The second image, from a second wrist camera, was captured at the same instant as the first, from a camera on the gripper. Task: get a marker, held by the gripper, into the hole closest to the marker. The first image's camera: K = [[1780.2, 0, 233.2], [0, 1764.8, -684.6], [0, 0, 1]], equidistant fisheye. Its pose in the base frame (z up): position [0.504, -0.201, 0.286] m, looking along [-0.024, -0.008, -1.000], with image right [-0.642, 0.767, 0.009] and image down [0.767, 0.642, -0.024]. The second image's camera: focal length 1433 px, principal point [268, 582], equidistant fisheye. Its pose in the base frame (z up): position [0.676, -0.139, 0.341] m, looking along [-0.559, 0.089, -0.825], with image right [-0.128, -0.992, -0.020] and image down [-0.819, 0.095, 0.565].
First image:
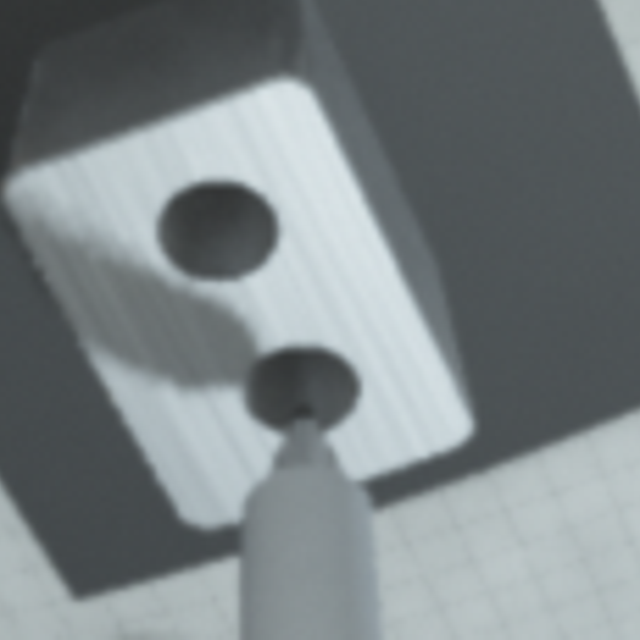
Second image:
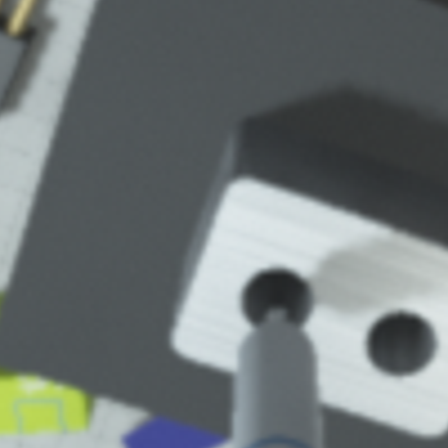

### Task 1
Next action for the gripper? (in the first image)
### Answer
It's lined up and straight, so guide it straight in.

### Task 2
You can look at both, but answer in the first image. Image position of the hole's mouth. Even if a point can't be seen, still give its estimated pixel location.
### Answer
[301, 391]

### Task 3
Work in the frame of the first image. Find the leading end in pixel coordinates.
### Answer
[303, 406]

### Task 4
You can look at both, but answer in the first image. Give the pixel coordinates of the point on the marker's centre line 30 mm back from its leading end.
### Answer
[308, 579]

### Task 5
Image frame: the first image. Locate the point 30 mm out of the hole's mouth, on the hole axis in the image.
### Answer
[315, 559]

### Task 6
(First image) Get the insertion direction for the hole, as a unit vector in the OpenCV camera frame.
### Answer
[-0.01, 0.02, 1.00]

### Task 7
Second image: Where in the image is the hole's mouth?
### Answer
[277, 301]

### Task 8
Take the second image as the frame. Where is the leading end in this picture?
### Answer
[276, 309]

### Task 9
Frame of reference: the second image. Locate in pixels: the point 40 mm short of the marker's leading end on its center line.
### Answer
[277, 418]

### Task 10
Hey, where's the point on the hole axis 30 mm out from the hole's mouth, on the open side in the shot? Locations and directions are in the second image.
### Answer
[274, 381]

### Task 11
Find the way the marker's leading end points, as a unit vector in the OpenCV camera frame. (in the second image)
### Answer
[0.00, -0.55, 0.84]

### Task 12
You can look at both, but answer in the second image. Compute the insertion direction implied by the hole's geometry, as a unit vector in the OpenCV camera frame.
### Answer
[0.02, -0.57, 0.82]

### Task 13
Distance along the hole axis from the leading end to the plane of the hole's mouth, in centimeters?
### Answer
0.31 cm

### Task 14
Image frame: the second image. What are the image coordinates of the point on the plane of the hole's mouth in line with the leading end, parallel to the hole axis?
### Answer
[276, 301]

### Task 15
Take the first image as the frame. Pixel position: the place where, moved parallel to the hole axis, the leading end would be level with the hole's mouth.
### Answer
[302, 391]
